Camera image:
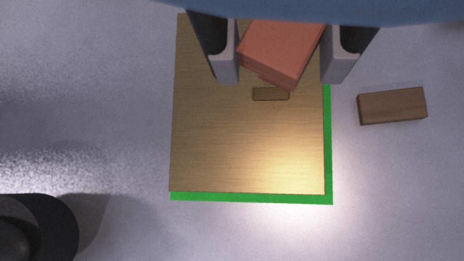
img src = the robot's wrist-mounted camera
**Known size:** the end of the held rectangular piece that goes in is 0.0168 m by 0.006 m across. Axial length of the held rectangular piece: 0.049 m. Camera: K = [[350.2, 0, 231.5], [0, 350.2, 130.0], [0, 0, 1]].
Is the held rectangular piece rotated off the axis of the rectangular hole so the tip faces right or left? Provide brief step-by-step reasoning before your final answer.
Tip at [276, 80]
30 mm back along its center line: [279, 55]
If it were straight, that would be at [272, 57]
The difference has a component of 7.2 px right
At about 2.61 px/mm, that's 7.2 / 2.61 = 2.8 mm
Its back end leans asin(2.8 / 30) = 5° that way, so its tip points left
Answer: left
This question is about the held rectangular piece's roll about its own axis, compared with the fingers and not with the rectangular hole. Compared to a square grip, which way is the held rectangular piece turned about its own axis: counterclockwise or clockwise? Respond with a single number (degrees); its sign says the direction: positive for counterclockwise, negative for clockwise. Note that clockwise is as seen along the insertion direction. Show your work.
Across its tip, its midline runs from [261, 73] to [291, 87]
Square in the fingers, that would run from [259, 80] to [293, 80]
So it's rolled about 27° clockwise
Answer: -27
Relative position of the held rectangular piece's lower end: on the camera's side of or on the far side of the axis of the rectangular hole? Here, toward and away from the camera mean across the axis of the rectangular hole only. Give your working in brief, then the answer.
Tip at [276, 80], rectangular hole at [270, 92]
Gap along the axis ≈ 7.2 mm
Pushed straight in, it lands at [277, 84]
Its miss has a component of 6.6 px away from the camera
Scale that way ≈ 1.96 px/mm
Offset = 6.6 / 1.96 = 3.4 mm
Answer: far side
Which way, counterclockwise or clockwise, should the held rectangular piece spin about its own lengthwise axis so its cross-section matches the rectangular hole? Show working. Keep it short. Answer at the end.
Across its tip, its midline runs from [261, 73] to [291, 87]
Matched to the rectangular hole, that would run from [259, 80] to [293, 80]
So it's rolled about 27° clockwise
Answer: counterclockwise
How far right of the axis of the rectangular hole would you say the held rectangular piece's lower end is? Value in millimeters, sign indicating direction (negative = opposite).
4.0
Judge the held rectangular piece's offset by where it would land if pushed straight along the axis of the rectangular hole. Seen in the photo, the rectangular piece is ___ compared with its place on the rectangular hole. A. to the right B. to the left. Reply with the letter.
A
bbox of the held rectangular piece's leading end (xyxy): [258, 68, 294, 92]
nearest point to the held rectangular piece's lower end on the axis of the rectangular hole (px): [269, 88]
